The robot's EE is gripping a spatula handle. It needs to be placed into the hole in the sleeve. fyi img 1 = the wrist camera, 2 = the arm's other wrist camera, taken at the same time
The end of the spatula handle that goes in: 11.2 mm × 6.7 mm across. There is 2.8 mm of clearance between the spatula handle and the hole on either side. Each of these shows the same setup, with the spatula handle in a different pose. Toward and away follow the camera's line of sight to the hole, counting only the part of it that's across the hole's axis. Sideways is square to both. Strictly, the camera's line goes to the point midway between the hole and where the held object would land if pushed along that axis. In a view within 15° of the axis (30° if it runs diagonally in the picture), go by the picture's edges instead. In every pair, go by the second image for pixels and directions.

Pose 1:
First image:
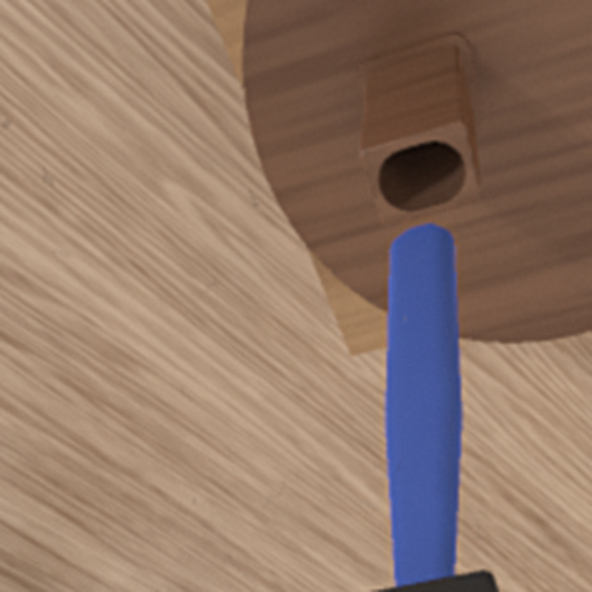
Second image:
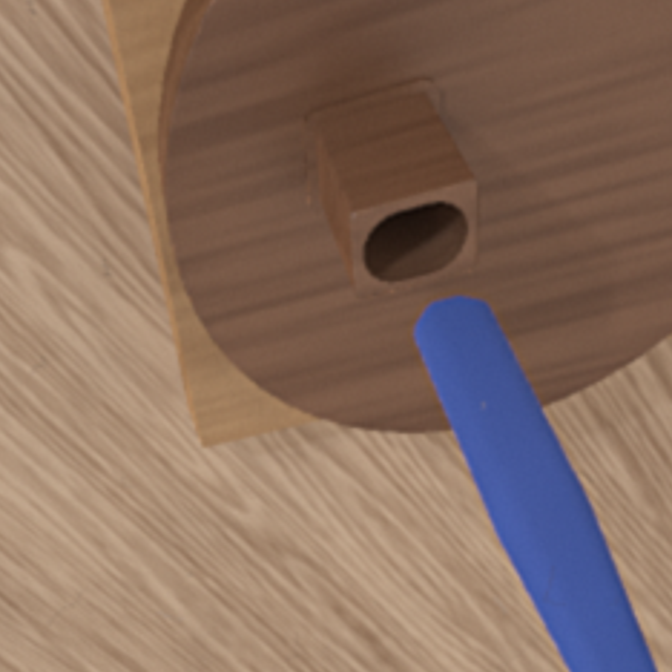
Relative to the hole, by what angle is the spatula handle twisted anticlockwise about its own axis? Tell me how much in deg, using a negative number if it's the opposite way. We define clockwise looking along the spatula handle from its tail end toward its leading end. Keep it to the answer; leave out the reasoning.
0

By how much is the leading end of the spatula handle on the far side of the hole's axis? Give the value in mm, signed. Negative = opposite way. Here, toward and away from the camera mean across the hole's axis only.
0.0

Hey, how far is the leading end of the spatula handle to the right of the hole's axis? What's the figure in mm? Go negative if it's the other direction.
0.0
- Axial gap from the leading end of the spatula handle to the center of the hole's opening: 21.7 mm

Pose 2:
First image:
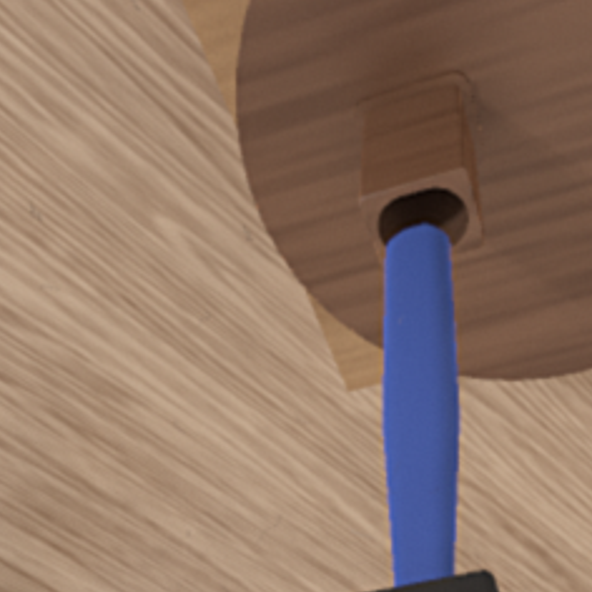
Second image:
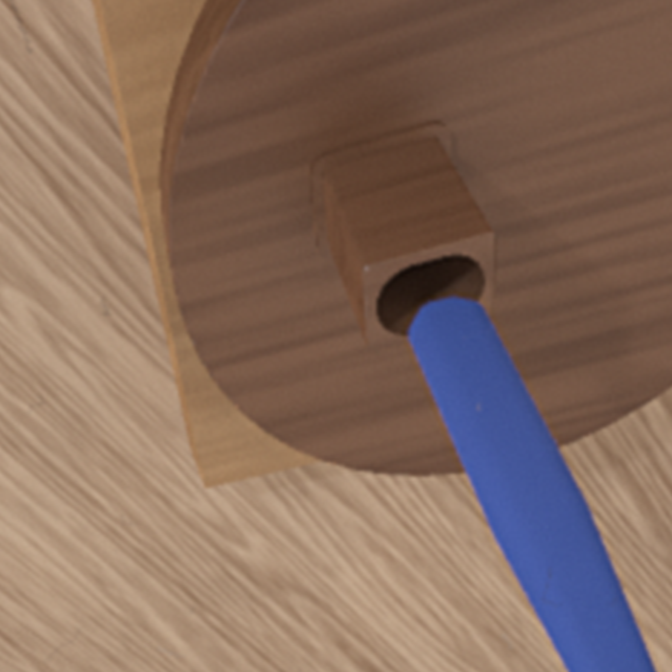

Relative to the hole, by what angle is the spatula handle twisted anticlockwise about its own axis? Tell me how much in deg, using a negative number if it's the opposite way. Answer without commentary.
0

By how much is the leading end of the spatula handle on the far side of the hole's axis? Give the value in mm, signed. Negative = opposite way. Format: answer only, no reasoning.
-2.4
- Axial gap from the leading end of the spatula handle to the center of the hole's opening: 8.9 mm

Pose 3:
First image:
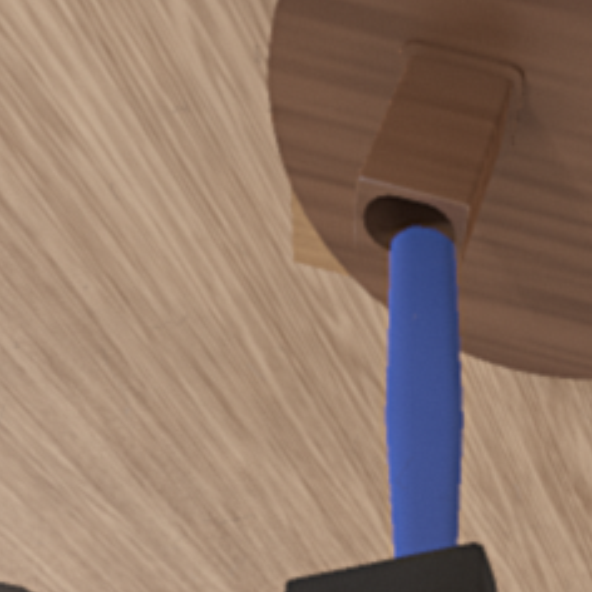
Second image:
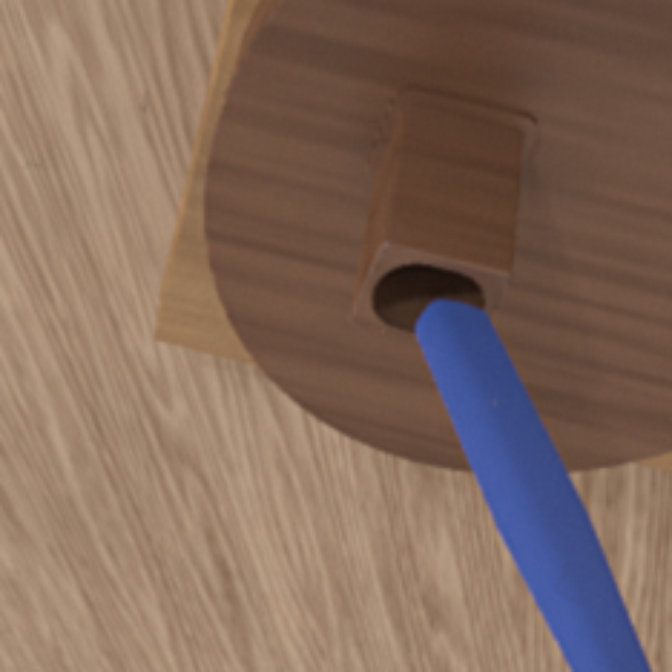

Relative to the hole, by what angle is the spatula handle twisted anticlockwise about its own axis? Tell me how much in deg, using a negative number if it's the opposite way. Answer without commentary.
-2

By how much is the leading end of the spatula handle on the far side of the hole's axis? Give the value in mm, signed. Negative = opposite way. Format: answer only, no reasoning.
0.6

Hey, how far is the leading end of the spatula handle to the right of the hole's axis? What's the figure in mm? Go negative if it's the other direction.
3.0
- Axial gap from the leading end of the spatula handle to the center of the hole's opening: 1.9 mm

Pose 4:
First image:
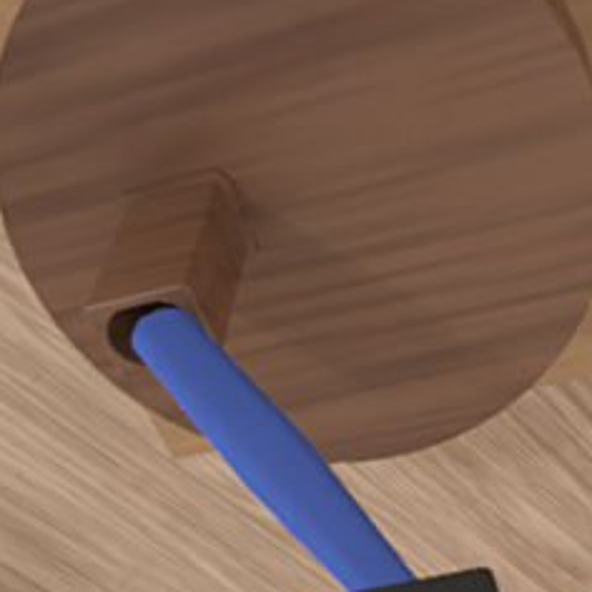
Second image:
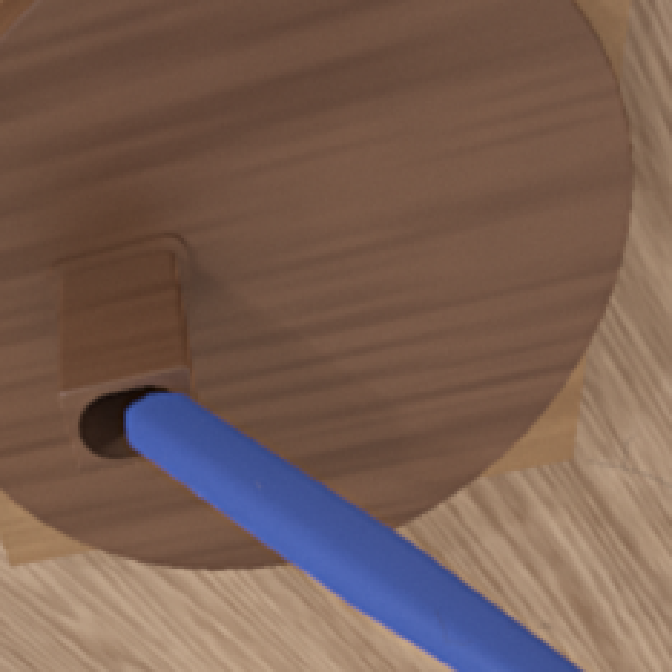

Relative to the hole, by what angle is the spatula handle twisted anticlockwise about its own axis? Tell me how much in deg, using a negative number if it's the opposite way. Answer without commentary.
-4

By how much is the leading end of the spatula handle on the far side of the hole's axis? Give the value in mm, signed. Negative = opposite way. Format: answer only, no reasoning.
-3.4

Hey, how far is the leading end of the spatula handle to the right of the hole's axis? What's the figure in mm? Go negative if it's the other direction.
1.9
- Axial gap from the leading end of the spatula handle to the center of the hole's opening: 2.0 mm

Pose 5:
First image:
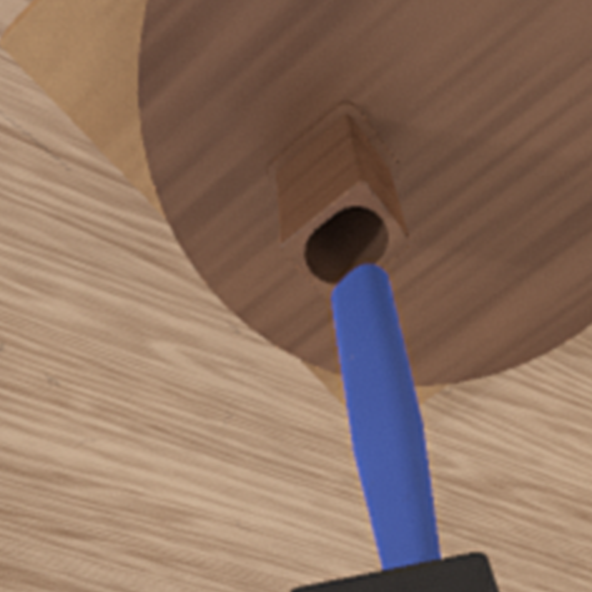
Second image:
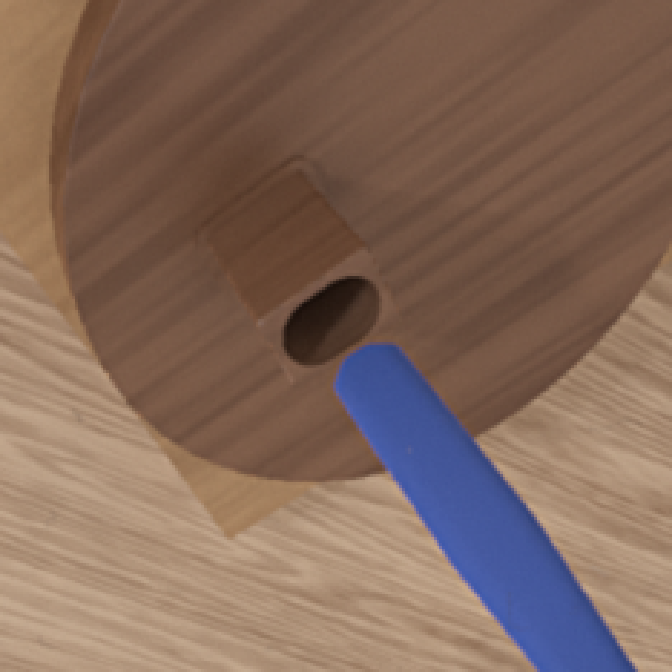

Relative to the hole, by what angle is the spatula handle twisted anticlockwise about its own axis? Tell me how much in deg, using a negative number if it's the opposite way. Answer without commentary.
0

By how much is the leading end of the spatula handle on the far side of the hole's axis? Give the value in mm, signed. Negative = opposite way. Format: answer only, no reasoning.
1.7

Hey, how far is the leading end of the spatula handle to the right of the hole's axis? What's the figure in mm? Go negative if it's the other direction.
0.1
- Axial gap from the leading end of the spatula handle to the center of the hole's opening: 11.6 mm
